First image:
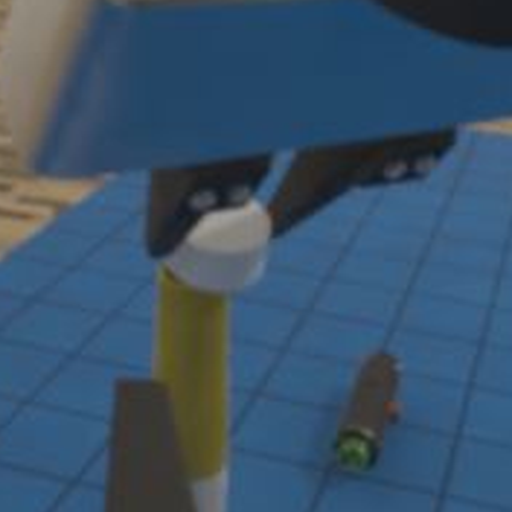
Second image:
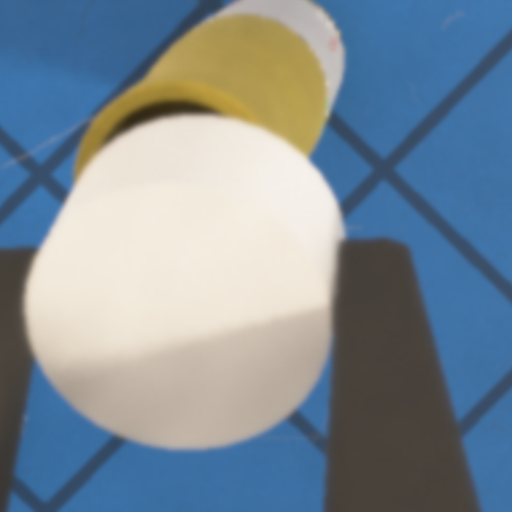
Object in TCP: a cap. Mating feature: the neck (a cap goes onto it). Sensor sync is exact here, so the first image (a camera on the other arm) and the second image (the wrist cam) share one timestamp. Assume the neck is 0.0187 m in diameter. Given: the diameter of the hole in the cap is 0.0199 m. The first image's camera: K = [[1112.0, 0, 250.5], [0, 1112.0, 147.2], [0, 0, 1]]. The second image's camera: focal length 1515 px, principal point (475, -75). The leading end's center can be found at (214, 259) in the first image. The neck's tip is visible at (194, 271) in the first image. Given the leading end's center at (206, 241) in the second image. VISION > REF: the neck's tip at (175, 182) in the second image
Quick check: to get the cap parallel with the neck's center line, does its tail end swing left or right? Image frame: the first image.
left

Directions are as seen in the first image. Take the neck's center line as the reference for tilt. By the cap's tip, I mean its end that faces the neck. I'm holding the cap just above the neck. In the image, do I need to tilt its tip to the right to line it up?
Yes

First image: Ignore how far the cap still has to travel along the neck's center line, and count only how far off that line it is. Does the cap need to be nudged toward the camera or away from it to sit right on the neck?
Away from it

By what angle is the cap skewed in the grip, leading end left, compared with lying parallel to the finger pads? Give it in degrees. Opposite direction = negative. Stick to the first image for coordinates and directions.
-2

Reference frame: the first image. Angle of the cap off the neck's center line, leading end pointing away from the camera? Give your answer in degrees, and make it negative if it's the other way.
+16

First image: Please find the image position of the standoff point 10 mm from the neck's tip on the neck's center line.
(195, 235)

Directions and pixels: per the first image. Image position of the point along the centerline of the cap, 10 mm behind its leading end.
(219, 228)

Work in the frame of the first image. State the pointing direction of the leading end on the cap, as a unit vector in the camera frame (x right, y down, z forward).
[-0.14, 0.82, 0.56]

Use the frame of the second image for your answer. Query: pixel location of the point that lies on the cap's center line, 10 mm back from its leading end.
(184, 302)

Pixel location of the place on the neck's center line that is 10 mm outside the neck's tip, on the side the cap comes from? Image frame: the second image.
(156, 205)

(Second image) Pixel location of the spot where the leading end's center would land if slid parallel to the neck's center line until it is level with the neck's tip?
(213, 229)

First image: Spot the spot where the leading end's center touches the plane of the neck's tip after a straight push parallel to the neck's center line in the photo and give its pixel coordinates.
(213, 276)

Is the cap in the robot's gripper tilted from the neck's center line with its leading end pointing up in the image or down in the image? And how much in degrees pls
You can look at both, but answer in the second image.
up, 17°
